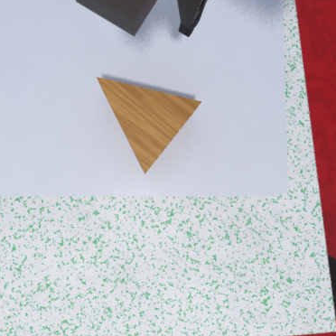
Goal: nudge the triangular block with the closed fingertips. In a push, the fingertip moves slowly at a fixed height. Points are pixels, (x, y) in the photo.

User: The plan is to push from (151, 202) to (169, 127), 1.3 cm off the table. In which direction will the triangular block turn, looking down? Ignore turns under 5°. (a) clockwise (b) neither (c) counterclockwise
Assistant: c
